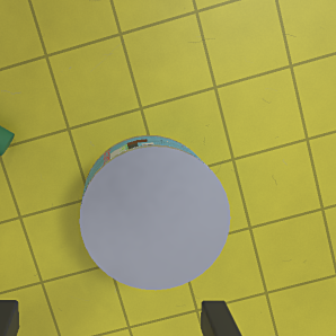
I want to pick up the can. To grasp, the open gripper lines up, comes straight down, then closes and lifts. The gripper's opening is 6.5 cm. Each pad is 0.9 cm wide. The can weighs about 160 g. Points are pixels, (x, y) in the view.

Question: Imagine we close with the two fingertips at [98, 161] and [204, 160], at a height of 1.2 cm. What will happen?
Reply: A finger hits the can on the way in.
